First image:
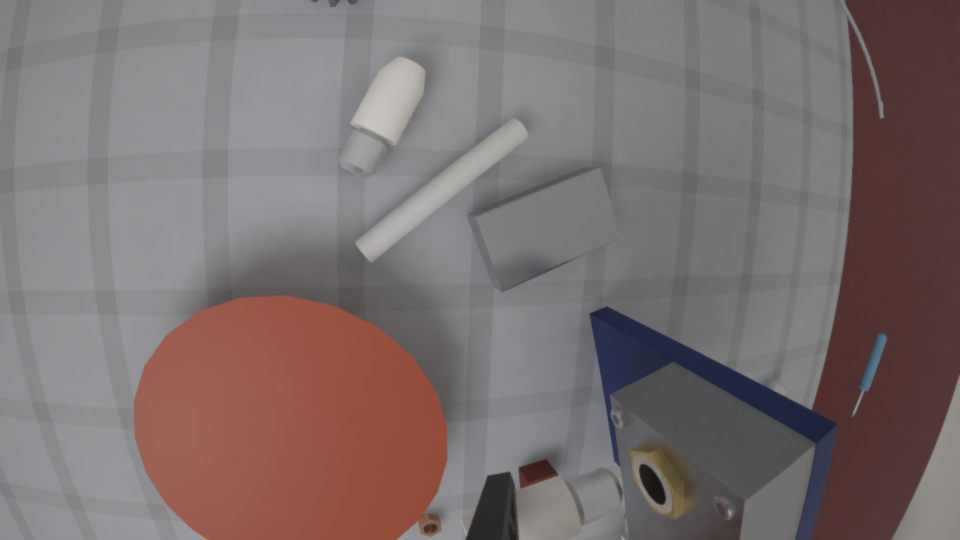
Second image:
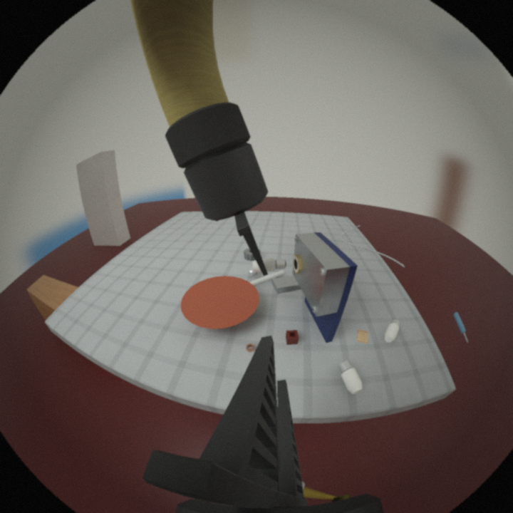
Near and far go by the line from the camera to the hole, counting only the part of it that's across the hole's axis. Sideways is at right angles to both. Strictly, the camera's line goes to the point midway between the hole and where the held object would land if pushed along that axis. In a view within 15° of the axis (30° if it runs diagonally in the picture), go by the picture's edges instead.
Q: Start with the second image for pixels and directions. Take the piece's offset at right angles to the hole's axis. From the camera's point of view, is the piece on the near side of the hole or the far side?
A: The far side.
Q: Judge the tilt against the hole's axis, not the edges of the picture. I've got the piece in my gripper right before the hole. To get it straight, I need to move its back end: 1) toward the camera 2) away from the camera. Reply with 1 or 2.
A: 1
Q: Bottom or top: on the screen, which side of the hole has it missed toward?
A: top
